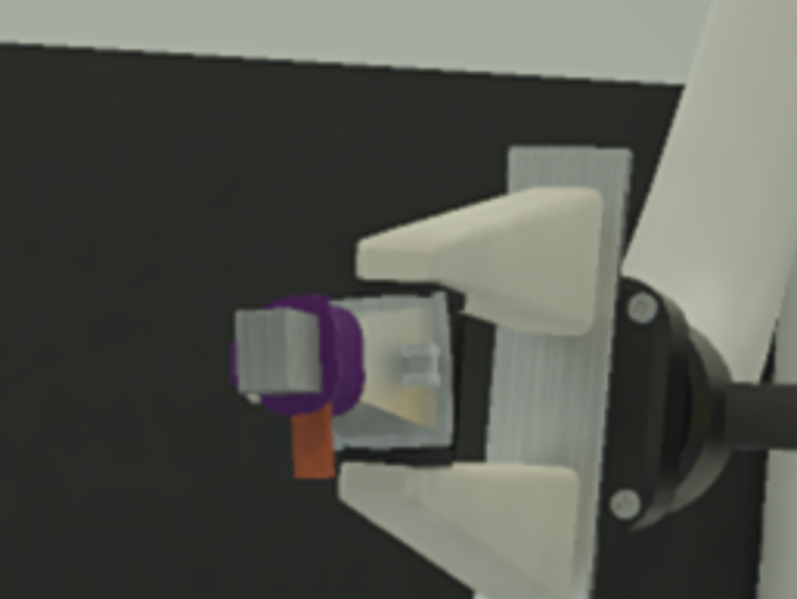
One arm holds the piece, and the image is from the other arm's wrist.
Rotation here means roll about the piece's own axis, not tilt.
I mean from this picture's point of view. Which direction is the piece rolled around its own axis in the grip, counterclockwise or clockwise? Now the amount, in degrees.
Counterclockwise, 7.1 degrees
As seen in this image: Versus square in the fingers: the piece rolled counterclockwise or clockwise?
Counterclockwise
